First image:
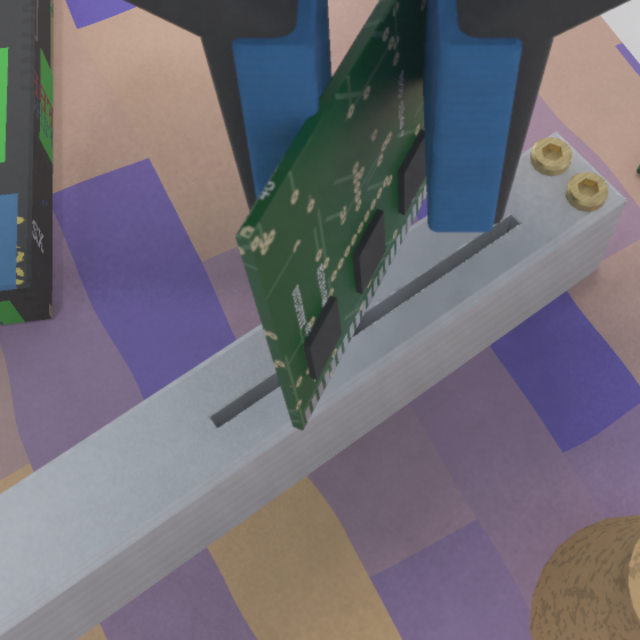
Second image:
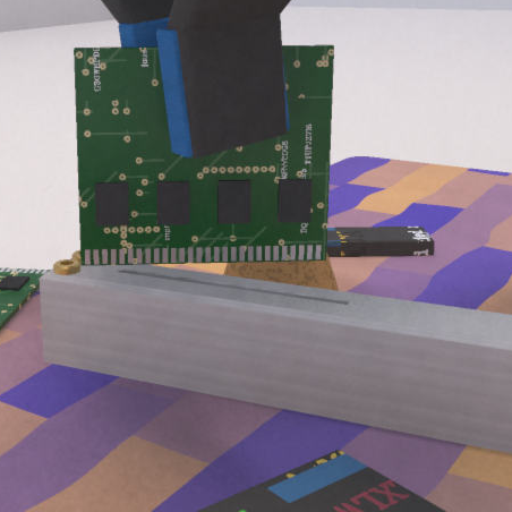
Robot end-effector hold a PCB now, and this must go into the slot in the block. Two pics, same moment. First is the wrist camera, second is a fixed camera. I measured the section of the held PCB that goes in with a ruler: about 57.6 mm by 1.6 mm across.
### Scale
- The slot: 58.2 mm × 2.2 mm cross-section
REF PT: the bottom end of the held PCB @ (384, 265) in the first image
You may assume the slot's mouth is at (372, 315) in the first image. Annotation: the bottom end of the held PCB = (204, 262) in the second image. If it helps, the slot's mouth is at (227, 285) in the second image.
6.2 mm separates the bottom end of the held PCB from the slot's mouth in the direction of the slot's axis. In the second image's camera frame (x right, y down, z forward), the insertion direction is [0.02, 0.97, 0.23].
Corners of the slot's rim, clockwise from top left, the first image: (210, 415), (509, 214), (518, 223), (219, 426)
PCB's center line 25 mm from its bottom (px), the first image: (380, 166)
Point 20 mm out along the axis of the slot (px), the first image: (371, 248)
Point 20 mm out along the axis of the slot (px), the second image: (227, 204)
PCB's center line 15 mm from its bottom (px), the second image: (204, 201)
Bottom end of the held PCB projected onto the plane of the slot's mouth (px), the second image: (204, 287)
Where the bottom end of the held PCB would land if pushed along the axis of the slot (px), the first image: (384, 285)
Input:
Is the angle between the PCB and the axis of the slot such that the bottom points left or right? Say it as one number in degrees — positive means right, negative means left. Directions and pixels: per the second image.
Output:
-1
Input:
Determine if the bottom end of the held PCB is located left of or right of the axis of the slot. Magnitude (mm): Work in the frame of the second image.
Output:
Left, 6 mm
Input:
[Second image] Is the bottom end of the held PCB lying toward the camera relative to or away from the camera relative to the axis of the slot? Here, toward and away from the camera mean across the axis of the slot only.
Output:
Toward
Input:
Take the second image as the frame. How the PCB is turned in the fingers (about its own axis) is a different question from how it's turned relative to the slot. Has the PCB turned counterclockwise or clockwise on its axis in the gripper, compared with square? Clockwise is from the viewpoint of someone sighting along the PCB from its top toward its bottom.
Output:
Clockwise
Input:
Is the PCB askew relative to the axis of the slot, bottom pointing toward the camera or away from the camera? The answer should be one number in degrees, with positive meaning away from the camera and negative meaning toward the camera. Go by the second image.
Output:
2
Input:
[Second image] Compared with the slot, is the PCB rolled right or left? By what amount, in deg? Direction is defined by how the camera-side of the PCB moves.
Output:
Right, 28°
